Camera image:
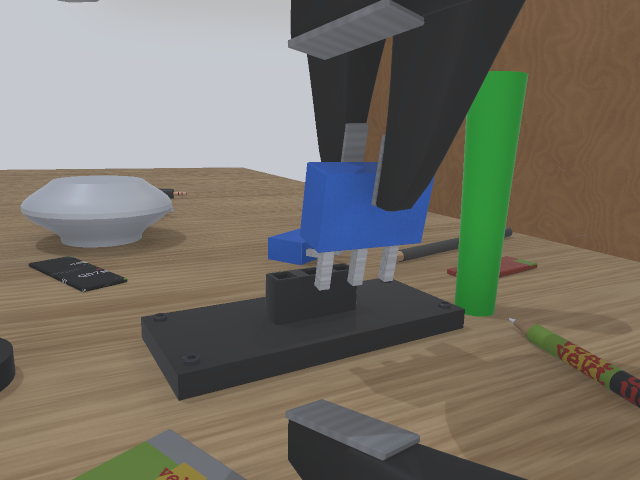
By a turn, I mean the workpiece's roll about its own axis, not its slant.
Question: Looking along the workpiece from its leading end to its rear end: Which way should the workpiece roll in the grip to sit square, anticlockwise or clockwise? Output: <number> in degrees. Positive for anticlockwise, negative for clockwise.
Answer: -10.5
